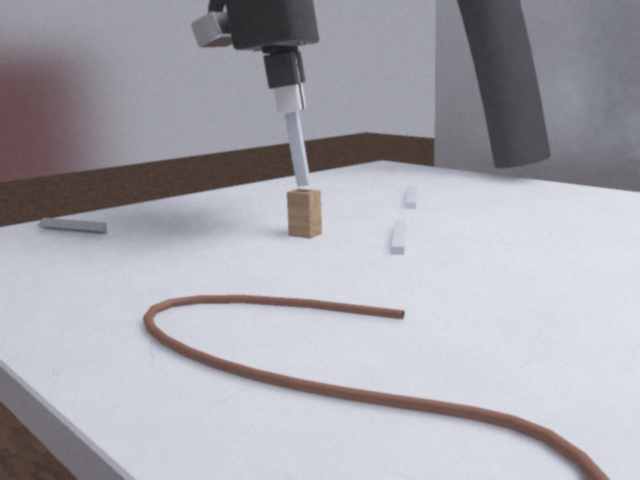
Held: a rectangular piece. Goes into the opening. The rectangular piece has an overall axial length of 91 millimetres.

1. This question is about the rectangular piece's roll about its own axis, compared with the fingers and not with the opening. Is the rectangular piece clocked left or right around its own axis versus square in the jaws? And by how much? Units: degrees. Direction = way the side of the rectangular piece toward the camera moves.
Hard to tell from this view: somewhere between 40° left and 2° left. A closer look or another angle would help.
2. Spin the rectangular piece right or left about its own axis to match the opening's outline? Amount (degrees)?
Unclear from this view: probably between 27° left and 10° right. A closer look or another angle would help.
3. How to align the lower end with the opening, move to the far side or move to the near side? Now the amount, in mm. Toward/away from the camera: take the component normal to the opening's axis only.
Unclear from this view: probably between 7 mm to the near side and 14 mm to the far side. A closer look or another angle would help.
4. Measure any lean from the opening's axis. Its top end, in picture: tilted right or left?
left
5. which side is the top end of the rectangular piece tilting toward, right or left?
left
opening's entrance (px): (303, 190)
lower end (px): (303, 185)
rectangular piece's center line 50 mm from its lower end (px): (294, 131)
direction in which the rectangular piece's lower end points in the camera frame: [0.16, 0.96, 0.23]
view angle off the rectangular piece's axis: 81°
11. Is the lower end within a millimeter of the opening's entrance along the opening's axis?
no
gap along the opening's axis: 5 mm
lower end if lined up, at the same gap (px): (303, 185)
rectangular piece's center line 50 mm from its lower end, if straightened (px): (301, 130)
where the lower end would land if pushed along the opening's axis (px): (304, 190)
